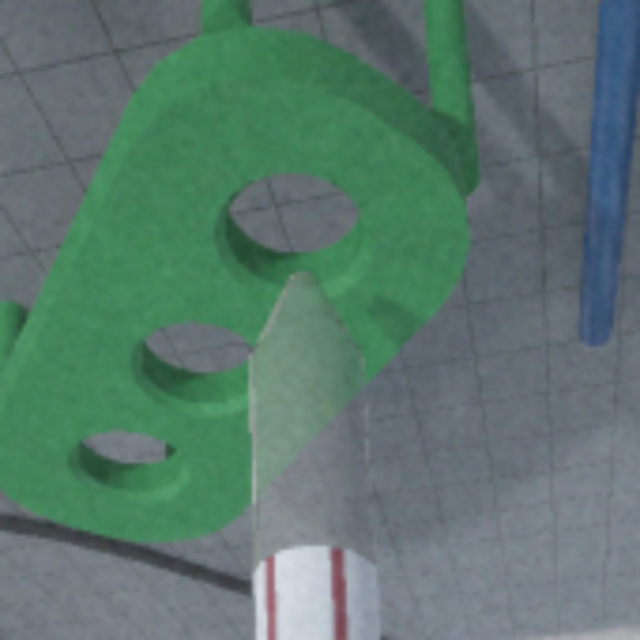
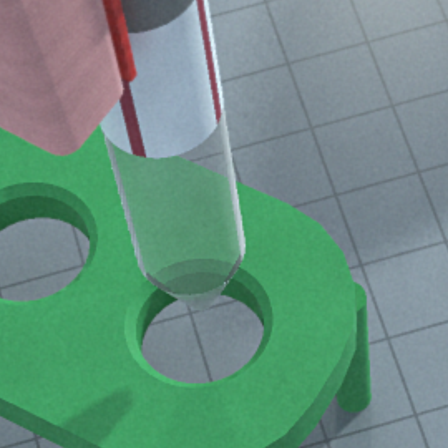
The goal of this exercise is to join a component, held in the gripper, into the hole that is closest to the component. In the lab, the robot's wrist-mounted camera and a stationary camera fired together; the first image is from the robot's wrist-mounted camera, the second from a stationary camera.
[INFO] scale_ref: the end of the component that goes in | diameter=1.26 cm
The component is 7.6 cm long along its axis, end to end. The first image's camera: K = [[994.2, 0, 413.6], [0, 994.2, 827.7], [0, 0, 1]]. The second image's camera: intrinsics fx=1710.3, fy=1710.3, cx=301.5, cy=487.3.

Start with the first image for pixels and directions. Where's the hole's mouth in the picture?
(295, 243)

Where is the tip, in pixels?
(303, 281)

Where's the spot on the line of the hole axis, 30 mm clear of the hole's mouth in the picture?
(304, 470)

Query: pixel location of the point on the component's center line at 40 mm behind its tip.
(317, 601)

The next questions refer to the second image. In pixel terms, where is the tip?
(201, 299)

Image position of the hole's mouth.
(198, 321)

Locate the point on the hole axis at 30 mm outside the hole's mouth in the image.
(166, 179)

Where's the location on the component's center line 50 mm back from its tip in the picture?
(142, 21)

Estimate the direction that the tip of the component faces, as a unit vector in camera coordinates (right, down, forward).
[0.06, 0.42, 0.90]

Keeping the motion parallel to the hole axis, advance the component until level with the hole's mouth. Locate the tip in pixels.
(207, 326)

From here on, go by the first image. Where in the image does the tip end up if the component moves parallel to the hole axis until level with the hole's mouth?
(301, 235)

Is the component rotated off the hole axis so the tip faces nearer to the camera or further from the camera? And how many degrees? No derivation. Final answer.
Further, 0.2°

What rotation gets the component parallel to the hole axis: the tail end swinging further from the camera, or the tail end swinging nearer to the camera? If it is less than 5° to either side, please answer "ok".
ok

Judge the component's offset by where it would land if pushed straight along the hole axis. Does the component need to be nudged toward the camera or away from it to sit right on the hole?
Away from it
